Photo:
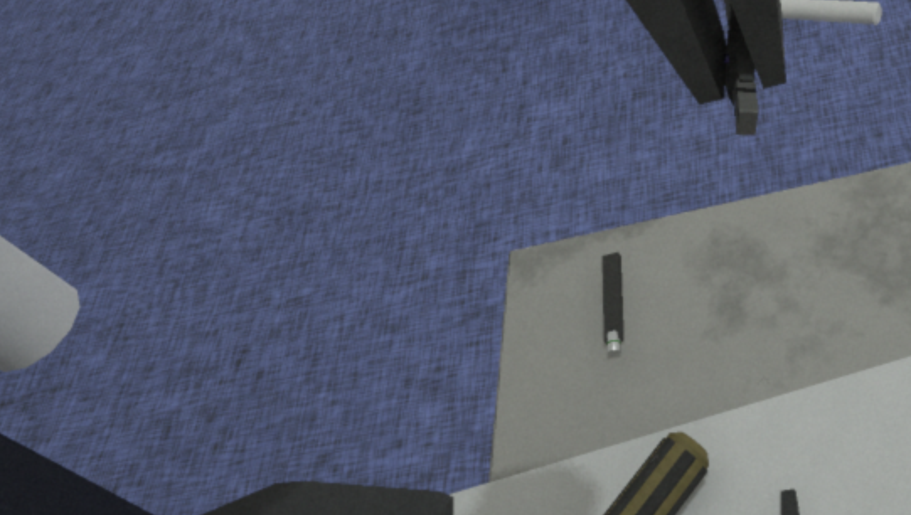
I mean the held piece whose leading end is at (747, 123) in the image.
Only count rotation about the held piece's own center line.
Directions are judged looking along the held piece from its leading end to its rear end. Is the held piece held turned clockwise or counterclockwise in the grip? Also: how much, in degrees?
22° clockwise
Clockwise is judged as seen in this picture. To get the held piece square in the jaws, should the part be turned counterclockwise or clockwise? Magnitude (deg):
22° counterclockwise
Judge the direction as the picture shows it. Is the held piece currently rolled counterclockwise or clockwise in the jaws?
clockwise
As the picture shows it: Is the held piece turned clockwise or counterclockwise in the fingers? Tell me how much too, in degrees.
22° clockwise
